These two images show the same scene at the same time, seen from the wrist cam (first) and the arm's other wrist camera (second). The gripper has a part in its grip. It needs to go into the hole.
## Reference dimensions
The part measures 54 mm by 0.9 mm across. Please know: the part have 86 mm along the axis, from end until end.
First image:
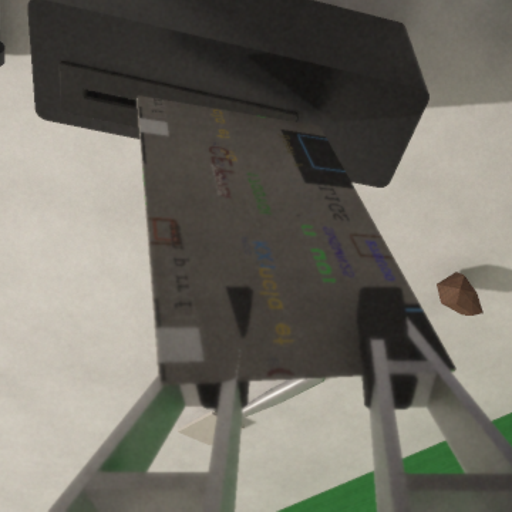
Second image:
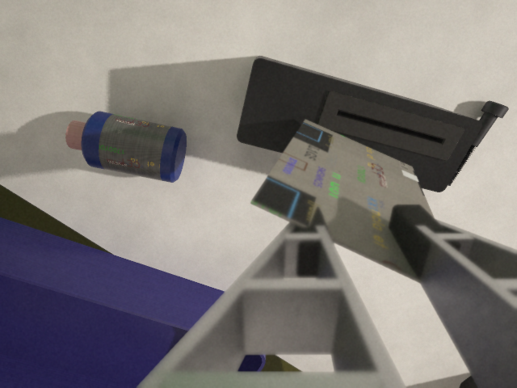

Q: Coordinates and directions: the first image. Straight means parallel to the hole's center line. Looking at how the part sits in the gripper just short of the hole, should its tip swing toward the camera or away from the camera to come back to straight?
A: Its tip should swing 6° toward the camera.

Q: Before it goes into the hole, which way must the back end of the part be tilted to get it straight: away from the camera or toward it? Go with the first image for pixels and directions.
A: The back end must be tilted 6° away from the camera.

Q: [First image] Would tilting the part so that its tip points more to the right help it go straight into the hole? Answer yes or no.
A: yes

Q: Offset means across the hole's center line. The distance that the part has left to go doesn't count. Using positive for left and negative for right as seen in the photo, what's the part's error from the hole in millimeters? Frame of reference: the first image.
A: -15.2 mm

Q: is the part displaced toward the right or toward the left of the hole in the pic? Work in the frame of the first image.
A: toward the right

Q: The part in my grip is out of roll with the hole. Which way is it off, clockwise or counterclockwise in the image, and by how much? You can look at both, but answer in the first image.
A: Clockwise, by 6°.

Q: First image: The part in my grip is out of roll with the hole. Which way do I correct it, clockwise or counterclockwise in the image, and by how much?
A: Counterclockwise, by 6°.

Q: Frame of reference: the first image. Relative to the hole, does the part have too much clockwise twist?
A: Yes.

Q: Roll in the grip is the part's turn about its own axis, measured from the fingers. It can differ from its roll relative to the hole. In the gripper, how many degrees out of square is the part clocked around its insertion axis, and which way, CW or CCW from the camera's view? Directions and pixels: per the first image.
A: 20° CW

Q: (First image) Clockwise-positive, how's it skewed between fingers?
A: +20°

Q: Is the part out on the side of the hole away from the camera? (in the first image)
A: No

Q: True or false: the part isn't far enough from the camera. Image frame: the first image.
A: True
